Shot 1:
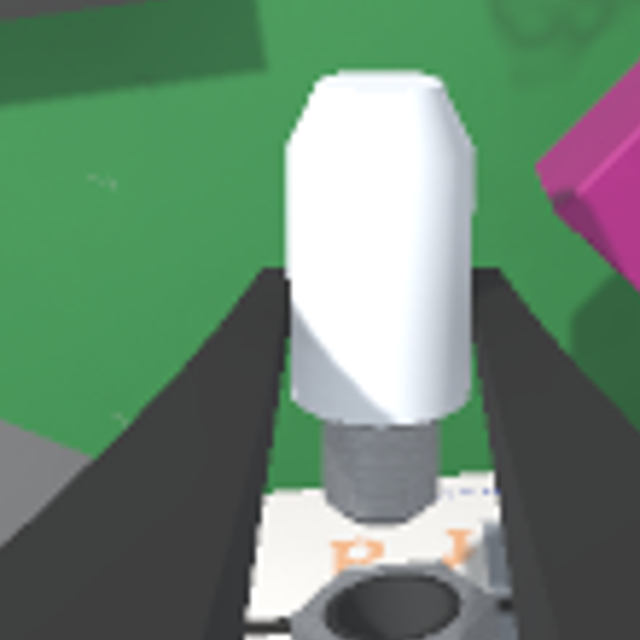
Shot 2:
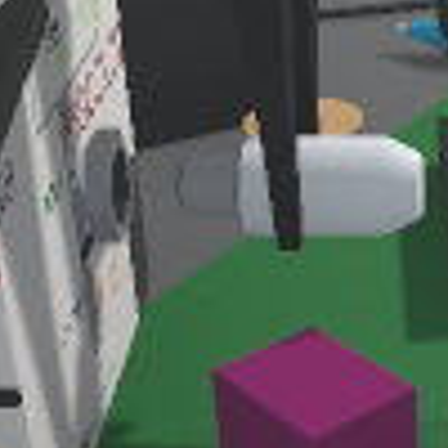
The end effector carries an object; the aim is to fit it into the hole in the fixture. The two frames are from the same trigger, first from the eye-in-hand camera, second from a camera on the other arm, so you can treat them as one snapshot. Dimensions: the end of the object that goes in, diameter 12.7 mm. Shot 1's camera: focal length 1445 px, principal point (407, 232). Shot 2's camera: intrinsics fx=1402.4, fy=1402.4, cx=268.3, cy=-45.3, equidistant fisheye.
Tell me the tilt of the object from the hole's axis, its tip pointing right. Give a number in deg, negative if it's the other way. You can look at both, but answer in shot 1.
-5.6
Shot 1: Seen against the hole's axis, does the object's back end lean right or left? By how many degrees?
5.6 degrees right
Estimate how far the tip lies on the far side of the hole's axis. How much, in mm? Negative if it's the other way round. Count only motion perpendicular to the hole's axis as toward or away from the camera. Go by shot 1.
0.1
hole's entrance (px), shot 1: (392, 608)
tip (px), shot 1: (381, 508)
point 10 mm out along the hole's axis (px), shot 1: (383, 528)
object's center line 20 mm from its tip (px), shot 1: (380, 338)
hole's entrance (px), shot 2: (120, 185)
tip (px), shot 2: (181, 184)
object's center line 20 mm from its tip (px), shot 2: (279, 185)
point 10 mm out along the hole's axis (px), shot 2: (169, 184)
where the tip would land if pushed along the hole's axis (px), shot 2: (120, 186)
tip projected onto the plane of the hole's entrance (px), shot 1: (392, 608)
